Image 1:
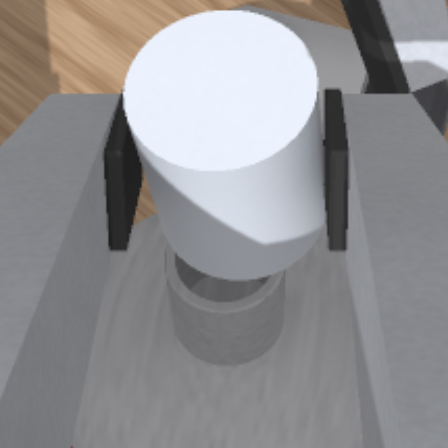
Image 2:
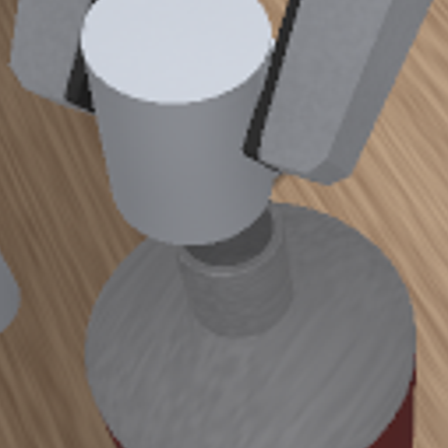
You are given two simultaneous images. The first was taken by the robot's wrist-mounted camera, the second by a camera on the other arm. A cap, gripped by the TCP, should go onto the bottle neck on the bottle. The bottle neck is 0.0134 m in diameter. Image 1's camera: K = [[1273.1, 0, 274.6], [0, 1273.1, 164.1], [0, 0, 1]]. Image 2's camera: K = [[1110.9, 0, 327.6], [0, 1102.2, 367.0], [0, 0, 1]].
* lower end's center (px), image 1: (244, 205)
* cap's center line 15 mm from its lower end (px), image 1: (228, 127)
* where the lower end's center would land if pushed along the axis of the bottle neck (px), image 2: (204, 231)
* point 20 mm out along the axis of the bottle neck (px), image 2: (201, 109)
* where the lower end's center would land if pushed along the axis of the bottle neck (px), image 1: (245, 247)
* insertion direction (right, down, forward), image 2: [0.05, 0.50, 0.87]
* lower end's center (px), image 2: (192, 182)

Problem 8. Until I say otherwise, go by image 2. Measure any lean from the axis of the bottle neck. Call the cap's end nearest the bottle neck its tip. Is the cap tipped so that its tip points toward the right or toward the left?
Its tip points toward the left.
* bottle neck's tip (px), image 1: (224, 257)
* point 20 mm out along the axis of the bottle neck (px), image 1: (217, 156)
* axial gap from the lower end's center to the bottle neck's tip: 0.88 cm
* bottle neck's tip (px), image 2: (227, 228)
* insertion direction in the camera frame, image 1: [0.00, 0.55, 0.84]
